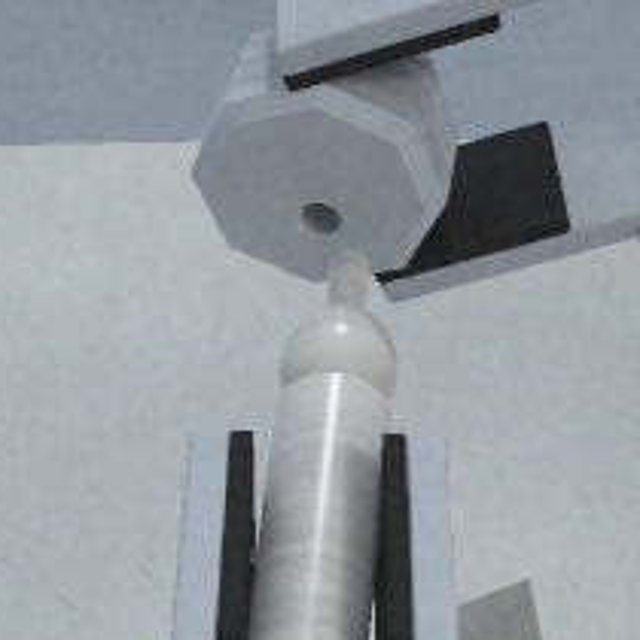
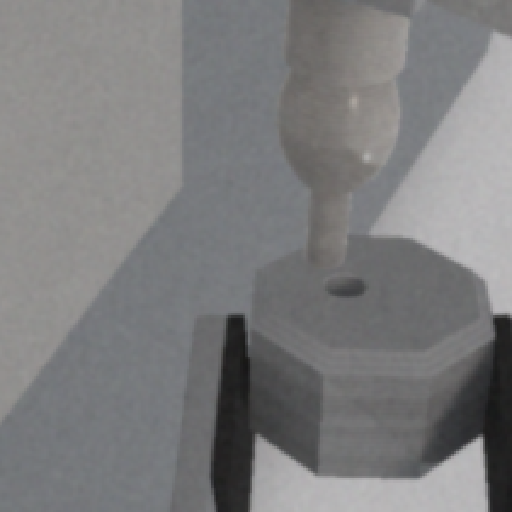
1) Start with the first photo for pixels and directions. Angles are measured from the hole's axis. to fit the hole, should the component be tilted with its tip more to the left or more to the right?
right
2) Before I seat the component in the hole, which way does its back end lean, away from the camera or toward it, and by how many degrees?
Toward the camera, by 4.4 degrees.
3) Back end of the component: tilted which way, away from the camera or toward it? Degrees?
Toward the camera, 4.4°
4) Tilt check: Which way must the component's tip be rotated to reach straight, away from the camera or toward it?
The tip must be rotated 4.4° toward the camera.
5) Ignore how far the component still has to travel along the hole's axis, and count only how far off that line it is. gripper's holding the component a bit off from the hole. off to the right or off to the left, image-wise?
to the right
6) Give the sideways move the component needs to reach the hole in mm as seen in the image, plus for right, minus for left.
-4.5 mm
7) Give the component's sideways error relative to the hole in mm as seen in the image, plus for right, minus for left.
+4.5 mm
